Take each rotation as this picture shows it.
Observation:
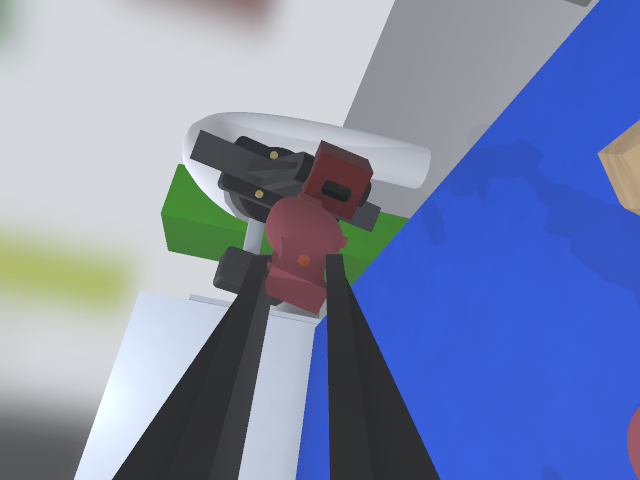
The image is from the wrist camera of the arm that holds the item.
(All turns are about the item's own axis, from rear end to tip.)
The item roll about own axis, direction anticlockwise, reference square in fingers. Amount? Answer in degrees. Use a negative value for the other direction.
-26
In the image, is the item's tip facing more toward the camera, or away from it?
away
